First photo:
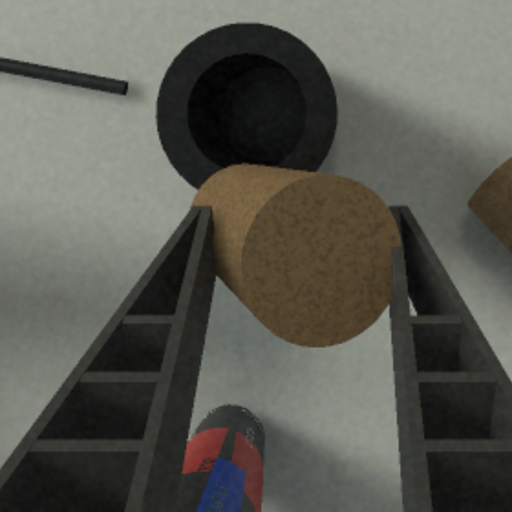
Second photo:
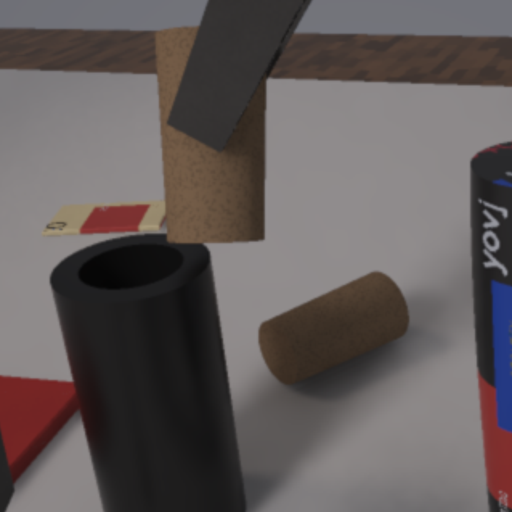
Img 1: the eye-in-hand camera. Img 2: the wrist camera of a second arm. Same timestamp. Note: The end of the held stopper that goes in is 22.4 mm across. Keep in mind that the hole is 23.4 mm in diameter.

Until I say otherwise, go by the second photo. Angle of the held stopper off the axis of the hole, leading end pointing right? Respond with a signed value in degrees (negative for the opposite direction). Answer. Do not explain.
-7

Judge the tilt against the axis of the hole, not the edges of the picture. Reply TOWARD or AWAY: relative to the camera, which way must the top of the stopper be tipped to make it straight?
TOWARD

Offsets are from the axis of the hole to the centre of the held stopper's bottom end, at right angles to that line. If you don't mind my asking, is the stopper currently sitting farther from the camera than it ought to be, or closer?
closer
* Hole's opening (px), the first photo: (246, 112)
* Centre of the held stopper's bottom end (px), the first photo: (244, 220)
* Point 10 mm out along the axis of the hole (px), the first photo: (240, 112)
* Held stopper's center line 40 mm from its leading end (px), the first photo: (315, 256)
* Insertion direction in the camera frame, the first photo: [0.00, 0.04, 1.00]
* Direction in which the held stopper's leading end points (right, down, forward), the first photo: [-0.36, 0.03, 0.93]
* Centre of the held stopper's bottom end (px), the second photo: (216, 240)
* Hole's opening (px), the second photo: (131, 265)
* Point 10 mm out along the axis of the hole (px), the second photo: (123, 224)
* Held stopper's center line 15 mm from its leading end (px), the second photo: (214, 171)
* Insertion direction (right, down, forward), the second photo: [0.06, 0.89, 0.45]
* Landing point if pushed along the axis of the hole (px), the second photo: (219, 263)
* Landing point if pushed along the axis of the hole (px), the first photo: (247, 216)
